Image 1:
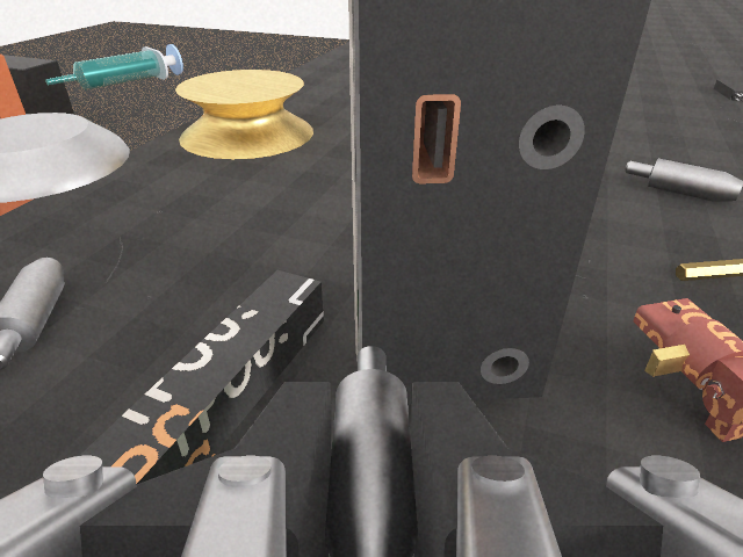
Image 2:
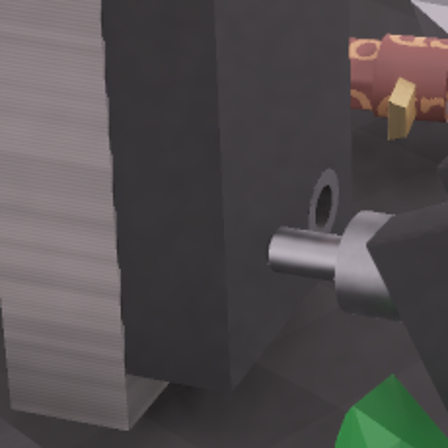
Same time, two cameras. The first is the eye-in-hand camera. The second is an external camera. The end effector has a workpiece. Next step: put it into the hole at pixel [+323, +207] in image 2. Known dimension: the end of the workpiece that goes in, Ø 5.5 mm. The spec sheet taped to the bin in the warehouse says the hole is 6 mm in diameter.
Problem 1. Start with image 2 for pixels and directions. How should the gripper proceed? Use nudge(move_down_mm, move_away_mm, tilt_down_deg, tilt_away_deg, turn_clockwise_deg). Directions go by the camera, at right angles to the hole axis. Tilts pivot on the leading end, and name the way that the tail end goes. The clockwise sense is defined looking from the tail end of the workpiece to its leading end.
nudge(-6.2, 30.3, 1, 5, 0)
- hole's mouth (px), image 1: [504, 366]
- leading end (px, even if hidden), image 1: [371, 354]
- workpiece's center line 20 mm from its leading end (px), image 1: [371, 436]
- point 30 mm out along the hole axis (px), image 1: [554, 493]
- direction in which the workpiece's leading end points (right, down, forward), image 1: [0.00, -0.53, 0.85]
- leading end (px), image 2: [273, 248]
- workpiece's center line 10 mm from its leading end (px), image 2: [350, 260]
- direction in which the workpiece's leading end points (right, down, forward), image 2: [-0.96, -0.13, 0.24]
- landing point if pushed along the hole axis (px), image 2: [229, 241]
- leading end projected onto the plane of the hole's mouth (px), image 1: [369, 335]
